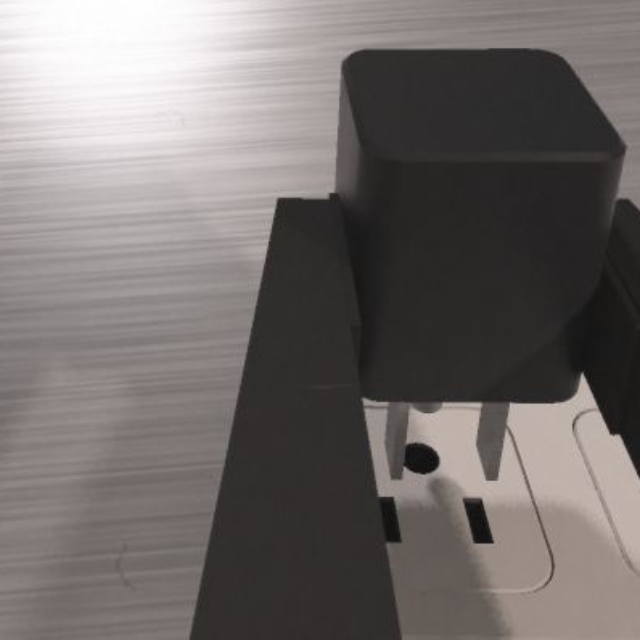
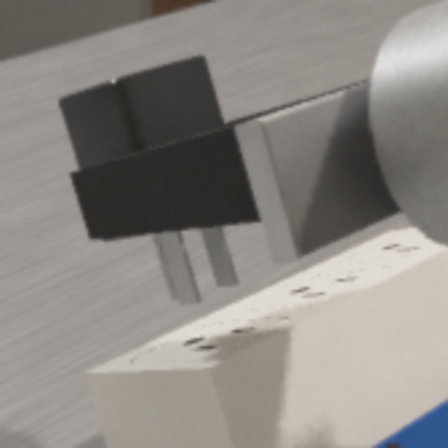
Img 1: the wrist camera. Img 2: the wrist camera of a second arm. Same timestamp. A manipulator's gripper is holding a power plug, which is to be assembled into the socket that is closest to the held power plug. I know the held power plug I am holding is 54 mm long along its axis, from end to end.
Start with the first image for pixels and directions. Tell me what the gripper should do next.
It's lined up and straight, so guide it straight in.
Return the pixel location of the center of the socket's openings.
x=426, y=489
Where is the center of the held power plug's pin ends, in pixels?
x=432, y=434
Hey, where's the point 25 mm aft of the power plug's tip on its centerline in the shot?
x=449, y=293
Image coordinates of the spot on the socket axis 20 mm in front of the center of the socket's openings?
x=438, y=386
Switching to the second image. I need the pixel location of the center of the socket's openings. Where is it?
x=209, y=340
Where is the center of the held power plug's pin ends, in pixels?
x=196, y=297
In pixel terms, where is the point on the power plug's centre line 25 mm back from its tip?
x=166, y=196
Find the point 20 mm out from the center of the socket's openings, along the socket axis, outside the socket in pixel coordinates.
x=185, y=261
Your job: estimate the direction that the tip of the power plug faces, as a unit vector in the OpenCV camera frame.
[0.29, 0.95, 0.13]
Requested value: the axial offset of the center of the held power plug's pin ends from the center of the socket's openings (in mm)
11
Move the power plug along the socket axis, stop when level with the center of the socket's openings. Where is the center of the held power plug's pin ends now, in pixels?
x=209, y=340
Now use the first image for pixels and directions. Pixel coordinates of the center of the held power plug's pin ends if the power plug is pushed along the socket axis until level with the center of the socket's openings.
x=426, y=489
